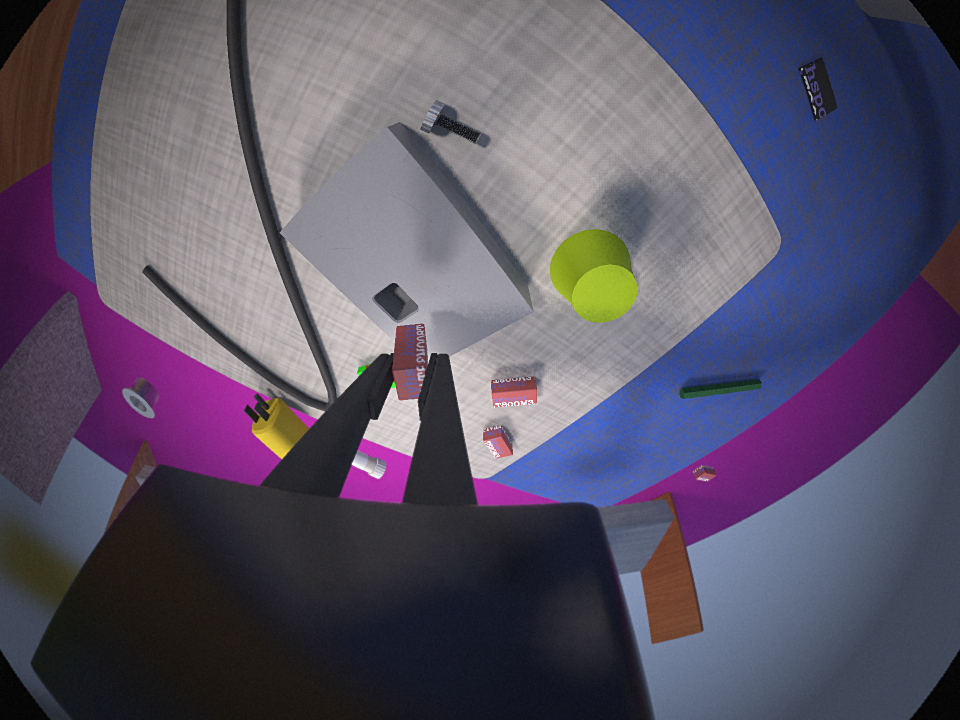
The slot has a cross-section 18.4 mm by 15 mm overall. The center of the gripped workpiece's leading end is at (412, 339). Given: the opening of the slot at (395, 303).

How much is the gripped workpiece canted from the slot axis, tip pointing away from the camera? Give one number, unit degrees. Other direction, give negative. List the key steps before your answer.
Tip at (412, 339)
20 mm back along its center line: (411, 368)
If it were straight, that would be at (405, 372)
The difference has a component of 5.3 px closer to the camera
At about 1.81 px/mm, that's 5.3 / 1.81 = 2.9 mm
Its rear end leans asin(2.9 / 20) = 8° that way, so its tip points farther from the camera
Final answer: 8
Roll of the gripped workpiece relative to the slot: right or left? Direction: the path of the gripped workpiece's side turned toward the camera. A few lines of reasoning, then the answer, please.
Across its tip, its midline runs from (399, 340) to (424, 338)
Matched to the slot, that would run from (403, 346) to (421, 332)
So it's rolled about 35° right
Final answer: right
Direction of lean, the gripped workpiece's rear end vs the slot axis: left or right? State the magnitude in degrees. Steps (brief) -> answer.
Tip at (412, 339)
20 mm back along its center line: (411, 368)
If it were straight, that would be at (405, 372)
The difference has a component of 4.9 px right
At about 2.6 px/mm, that's 4.9 / 2.6 = 1.9 mm
Its rear end leans asin(1.9 / 20) = 5° that way, so its tip points left
Final answer: right, 5°
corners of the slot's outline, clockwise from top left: (371, 298), (394, 282), (420, 308), (397, 323)
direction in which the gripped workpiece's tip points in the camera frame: [-0.14, -0.60, 0.79]
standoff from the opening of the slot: 22.8 mm
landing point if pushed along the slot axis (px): (419, 308)
